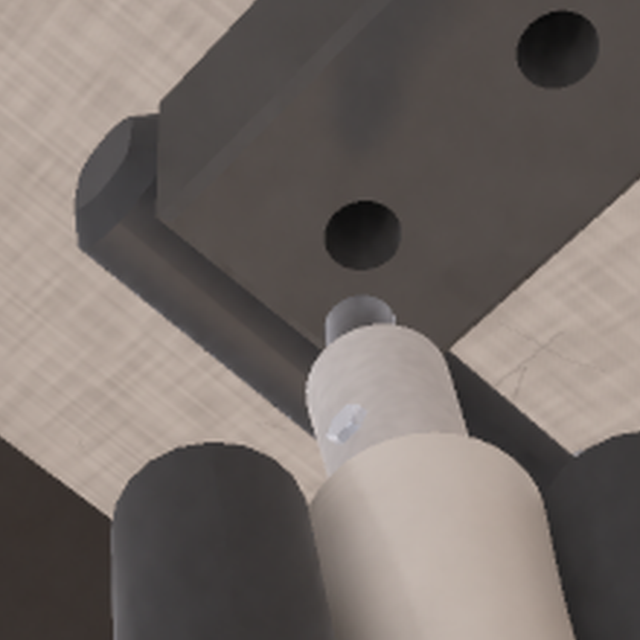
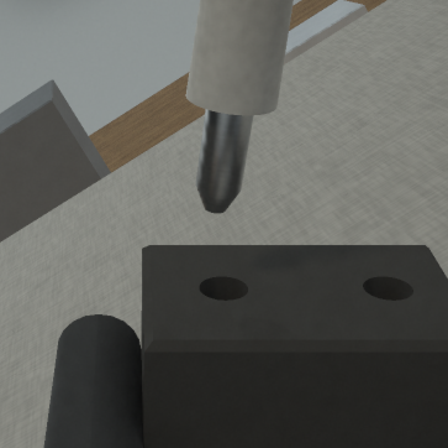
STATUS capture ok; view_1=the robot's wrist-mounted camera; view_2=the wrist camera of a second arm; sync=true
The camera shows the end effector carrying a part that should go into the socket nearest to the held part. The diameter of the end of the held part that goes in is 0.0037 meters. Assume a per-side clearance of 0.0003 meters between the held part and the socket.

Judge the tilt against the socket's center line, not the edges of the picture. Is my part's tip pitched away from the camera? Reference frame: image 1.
Yes.

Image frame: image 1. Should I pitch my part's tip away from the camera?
No.

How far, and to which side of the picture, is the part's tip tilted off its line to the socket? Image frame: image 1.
4° to the left

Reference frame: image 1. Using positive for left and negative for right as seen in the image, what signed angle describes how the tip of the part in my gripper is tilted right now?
4°
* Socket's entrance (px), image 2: [223, 288]
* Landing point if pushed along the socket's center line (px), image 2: [210, 287]
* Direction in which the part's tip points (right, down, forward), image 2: [-0.09, 0.83, 0.56]
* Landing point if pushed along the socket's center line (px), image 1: [346, 248]

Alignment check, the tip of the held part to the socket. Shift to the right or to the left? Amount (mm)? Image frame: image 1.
Right, 1 mm
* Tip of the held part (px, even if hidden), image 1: [355, 312]
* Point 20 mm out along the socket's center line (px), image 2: [239, 44]
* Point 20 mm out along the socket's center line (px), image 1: [391, 432]
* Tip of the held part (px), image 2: [215, 208]

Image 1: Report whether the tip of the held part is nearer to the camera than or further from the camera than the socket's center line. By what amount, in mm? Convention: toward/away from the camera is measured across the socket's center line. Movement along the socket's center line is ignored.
Further, 1 mm
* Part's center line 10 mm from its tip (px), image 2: [233, 84]
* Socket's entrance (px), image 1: [362, 235]
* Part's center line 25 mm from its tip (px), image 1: [429, 566]
